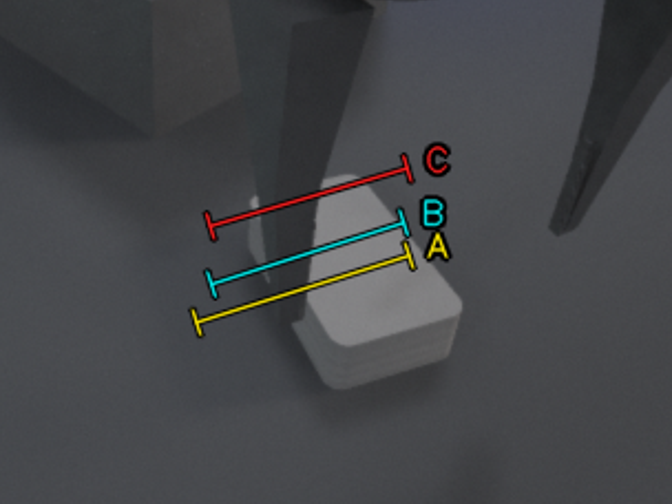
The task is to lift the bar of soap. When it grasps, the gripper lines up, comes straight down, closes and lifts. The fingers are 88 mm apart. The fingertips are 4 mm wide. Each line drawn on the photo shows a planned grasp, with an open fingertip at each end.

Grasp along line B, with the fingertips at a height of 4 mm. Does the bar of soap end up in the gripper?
Yes.
